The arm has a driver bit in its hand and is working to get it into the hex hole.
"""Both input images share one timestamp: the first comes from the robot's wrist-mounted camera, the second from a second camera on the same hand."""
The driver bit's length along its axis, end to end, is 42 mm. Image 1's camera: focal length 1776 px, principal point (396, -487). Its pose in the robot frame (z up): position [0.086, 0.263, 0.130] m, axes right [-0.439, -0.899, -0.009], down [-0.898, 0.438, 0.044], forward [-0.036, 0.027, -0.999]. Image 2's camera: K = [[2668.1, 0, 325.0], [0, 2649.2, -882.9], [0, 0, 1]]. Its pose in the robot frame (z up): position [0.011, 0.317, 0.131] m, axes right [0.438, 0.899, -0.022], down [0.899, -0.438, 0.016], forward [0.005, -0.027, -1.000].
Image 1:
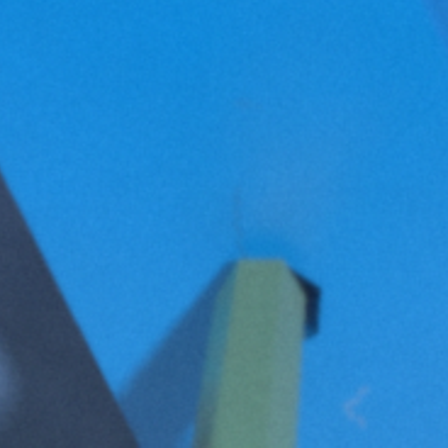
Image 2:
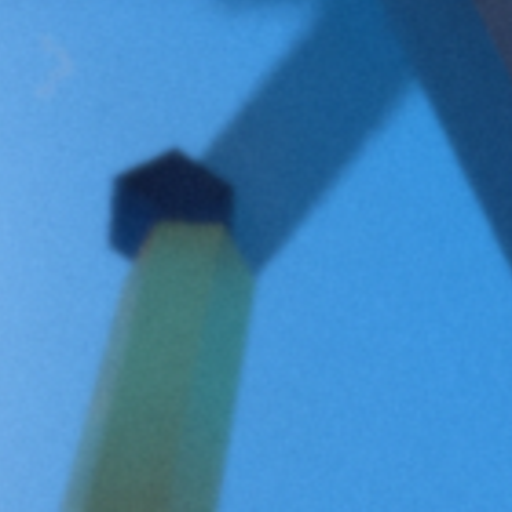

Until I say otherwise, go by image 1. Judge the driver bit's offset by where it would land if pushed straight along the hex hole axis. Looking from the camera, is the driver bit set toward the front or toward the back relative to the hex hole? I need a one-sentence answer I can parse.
It is set toward the front.
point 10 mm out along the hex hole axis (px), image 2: (146, 344)
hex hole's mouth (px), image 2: (171, 216)
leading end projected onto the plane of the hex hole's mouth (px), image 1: (263, 281)
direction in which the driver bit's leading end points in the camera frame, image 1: [-0.02, -0.02, 1.00]

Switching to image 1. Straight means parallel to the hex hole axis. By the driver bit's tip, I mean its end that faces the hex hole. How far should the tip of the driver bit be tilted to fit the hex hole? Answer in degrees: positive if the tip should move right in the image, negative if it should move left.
+2°
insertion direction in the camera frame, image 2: [0.02, -0.02, 1.00]
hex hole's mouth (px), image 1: (278, 308)

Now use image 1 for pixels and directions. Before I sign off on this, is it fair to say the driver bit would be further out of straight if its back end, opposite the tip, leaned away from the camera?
No

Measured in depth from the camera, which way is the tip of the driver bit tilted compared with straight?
Away from the camera
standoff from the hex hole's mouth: 0.16 cm
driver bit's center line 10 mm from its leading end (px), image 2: (158, 420)
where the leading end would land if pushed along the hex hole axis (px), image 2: (194, 258)
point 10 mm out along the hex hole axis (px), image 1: (263, 406)
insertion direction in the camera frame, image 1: [0.01, -0.04, 1.00]
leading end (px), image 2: (191, 276)
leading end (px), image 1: (261, 294)
